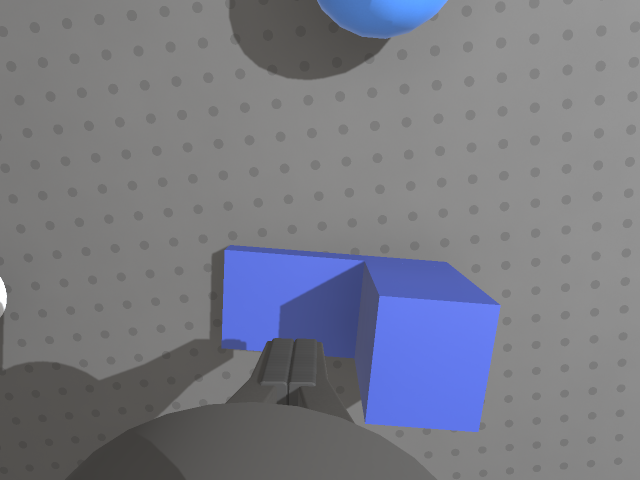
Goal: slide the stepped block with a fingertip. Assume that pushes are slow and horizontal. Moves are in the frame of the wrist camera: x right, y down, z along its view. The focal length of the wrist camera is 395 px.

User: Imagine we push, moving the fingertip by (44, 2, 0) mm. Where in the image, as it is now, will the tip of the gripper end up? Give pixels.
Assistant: (394, 357)

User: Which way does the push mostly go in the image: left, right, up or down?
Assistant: right

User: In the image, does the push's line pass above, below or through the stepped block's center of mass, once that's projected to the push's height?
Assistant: Through it

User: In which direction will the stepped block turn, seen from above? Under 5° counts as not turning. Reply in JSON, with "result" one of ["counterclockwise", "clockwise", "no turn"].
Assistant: {"result": "no turn"}

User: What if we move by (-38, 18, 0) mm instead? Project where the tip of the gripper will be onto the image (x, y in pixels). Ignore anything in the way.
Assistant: (206, 392)

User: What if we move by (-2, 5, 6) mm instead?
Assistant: (292, 360)

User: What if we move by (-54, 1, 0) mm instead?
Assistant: (170, 354)

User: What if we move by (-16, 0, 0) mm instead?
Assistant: (257, 352)

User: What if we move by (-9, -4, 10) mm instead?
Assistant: (276, 337)

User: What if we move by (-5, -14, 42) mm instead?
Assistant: (290, 305)
